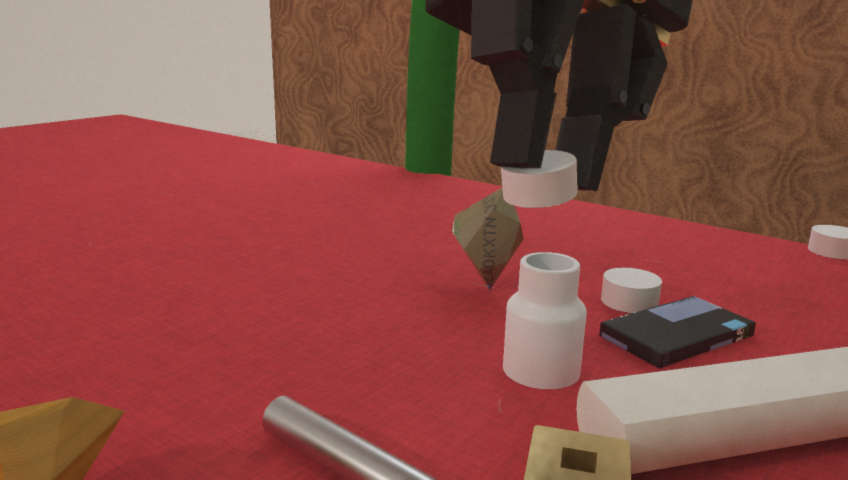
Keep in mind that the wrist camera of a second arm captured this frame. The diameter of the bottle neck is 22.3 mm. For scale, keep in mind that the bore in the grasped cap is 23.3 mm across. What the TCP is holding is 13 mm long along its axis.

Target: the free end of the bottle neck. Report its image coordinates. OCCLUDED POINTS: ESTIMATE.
x=550, y=261
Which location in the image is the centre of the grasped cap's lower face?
x=540, y=194
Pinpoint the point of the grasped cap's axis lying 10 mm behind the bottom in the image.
x=538, y=169
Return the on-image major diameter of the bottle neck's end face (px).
58 px
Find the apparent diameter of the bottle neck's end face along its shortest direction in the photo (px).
19 px
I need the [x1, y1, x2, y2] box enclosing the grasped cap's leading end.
[503, 182, 577, 208]
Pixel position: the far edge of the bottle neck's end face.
x=550, y=252
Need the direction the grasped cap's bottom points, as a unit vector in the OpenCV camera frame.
[0.12, 0.91, 0.40]
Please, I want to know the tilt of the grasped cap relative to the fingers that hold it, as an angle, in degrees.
33 deg
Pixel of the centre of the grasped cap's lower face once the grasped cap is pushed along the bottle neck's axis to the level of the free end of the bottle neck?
x=535, y=257
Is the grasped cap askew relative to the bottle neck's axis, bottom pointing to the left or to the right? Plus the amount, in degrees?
Right, 7 deg
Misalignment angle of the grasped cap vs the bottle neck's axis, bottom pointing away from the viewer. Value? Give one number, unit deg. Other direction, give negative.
6
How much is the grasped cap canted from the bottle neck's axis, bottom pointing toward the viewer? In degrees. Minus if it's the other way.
-6
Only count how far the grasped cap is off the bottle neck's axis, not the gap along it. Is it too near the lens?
No
